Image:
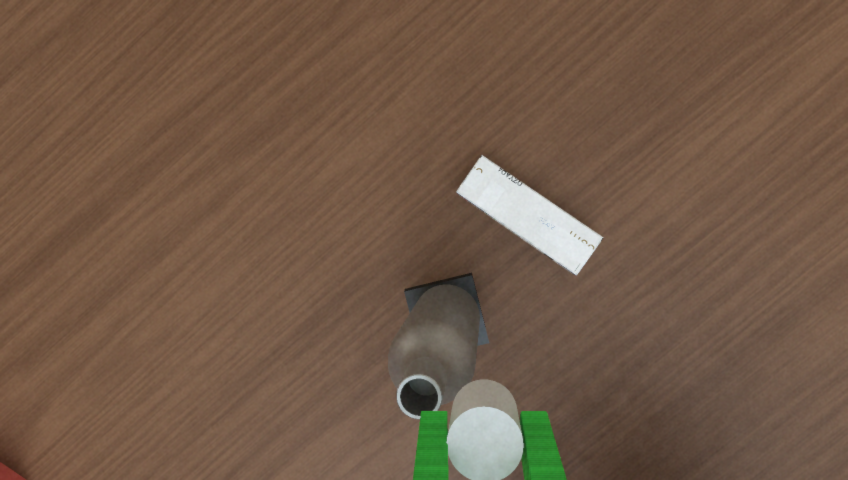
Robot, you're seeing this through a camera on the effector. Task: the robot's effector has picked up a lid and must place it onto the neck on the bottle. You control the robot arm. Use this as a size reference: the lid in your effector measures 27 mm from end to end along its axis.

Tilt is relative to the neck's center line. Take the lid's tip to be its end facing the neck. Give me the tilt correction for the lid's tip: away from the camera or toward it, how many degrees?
Toward the camera, 3.6°

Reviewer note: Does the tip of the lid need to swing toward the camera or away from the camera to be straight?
The tip needs to swing 3.6° toward the camera.

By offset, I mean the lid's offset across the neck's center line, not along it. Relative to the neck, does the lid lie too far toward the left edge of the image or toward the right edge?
It lies too far toward the right edge.
